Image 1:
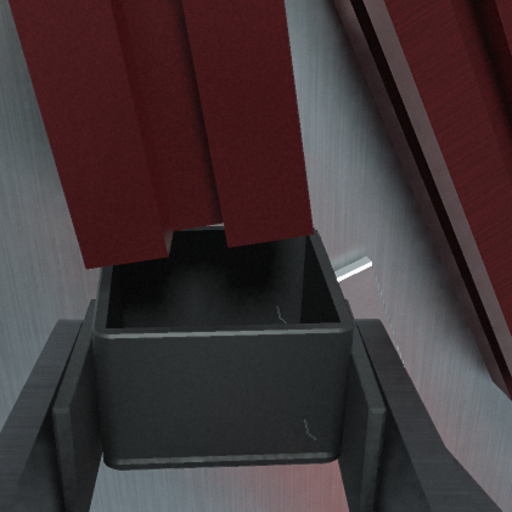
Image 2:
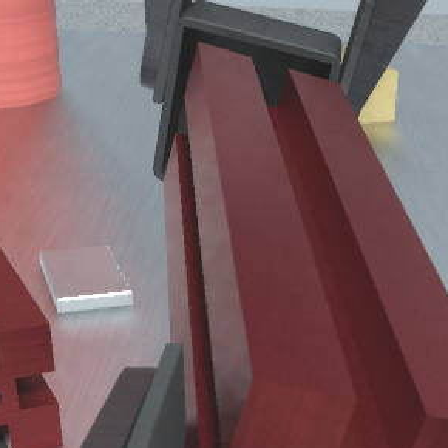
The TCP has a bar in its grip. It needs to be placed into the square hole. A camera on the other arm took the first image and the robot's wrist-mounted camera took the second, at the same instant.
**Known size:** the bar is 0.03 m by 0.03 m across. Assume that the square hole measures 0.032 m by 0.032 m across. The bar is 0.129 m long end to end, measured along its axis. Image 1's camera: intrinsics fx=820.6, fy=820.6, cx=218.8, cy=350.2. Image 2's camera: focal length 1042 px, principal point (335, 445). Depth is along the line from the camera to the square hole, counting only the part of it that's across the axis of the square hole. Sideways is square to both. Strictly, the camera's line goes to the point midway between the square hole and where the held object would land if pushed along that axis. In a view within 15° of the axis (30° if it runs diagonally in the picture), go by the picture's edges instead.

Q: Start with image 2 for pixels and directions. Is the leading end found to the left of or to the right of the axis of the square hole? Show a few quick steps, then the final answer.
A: Leading end at (250, 133), square hole at (244, 119)
Gap along the axis ≈ 10.5 mm
Pushed straight in, it lands at (254, 120)
Its miss has a component of 9.9 px right
Scale that way ≈ 4.65 px/mm
Offset = 9.9 / 4.65 = 2.1 mm
Answer: right

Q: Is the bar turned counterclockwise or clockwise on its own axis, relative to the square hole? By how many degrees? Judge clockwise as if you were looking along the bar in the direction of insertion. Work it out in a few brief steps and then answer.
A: Across its leading end, its midline runs from (180, 114) to (317, 151)
Matched to the square hole, that would run from (178, 119) to (318, 146)
So it's rolled about 5° clockwise
Answer: clockwise, 5°

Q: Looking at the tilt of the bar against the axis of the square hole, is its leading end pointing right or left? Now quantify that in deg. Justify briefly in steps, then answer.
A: Leading end at (250, 133)
50 mm back along its center line: (274, 229)
If it were straight, that would be at (223, 212)
The difference has a component of 53.6 px right
At about 5.93 px/mm, that's 53.6 / 5.93 = 9.0 mm
Its rear end leans asin(9.0 / 50) = 10° that way, so its leading end points left
Answer: left, 10°
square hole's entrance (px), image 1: (217, 272)
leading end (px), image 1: (202, 208)
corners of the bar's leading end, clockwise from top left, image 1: (115, 188), (299, 158), (314, 234), (85, 269)
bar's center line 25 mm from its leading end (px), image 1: (166, 28)
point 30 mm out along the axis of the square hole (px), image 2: (229, 159)
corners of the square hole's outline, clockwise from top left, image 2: (183, 26), (332, 64), (299, 206), (161, 172)
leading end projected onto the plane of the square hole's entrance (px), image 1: (203, 274)
